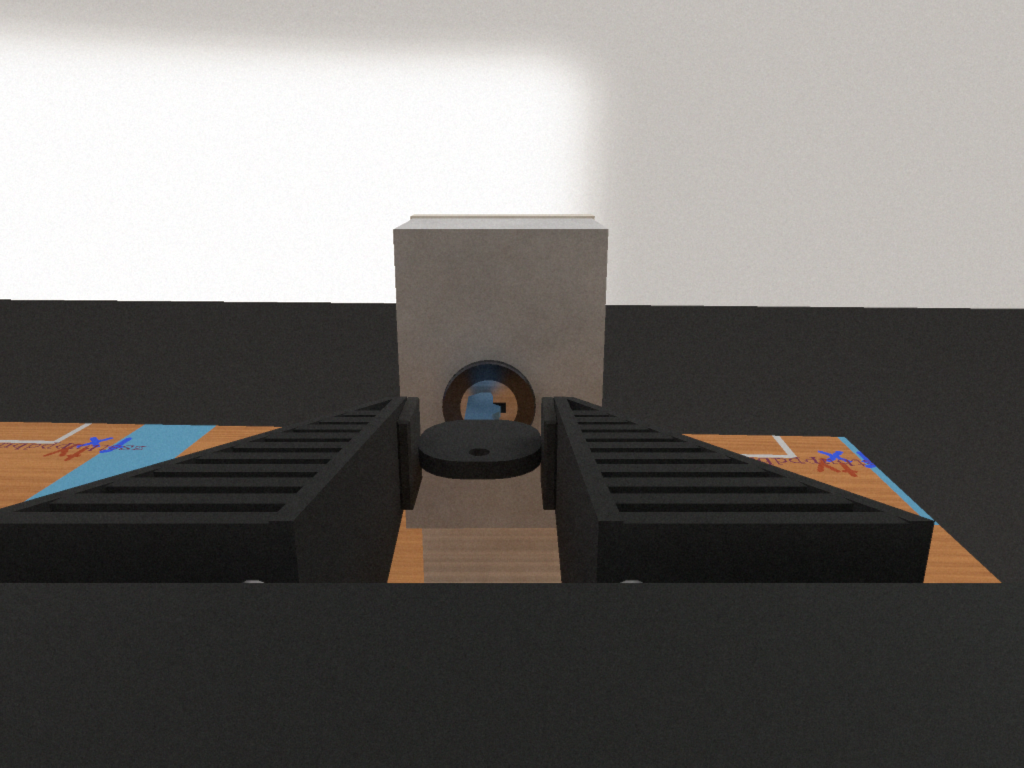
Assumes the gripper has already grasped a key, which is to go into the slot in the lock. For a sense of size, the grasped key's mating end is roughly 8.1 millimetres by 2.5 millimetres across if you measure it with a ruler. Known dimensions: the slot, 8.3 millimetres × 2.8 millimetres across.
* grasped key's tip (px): (485, 397)
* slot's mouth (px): (488, 407)
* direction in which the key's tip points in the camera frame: [0.00, -0.28, 0.96]
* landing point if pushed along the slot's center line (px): (486, 395)
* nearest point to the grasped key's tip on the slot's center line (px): (488, 409)
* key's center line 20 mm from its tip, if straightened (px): (482, 425)

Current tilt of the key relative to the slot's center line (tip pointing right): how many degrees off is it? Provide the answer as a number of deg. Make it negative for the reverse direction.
0

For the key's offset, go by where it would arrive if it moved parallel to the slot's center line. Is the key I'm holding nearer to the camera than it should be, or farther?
It's nearer than it should be.
